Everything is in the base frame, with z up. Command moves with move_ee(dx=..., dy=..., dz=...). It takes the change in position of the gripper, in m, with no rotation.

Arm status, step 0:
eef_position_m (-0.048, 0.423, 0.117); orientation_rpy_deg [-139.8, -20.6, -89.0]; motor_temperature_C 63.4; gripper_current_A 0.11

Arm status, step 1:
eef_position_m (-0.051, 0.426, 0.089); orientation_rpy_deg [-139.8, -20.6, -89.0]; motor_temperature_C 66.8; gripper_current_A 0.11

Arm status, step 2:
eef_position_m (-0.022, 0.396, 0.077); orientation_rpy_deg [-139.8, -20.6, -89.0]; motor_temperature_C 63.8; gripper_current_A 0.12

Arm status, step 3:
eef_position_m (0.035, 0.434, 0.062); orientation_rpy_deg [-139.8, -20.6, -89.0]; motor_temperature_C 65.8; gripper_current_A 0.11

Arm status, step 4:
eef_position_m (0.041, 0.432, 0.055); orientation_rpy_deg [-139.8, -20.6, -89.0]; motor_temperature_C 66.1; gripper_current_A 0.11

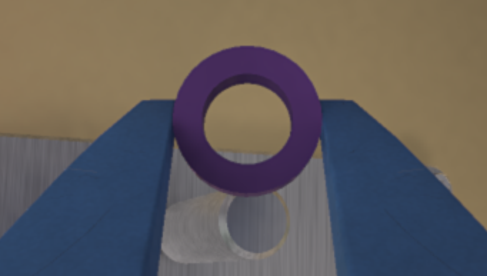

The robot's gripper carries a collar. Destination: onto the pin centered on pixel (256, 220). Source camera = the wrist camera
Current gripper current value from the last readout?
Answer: 0.11 A
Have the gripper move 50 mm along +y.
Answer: move_ee(dx=0.000, dy=0.050, dz=0.000)
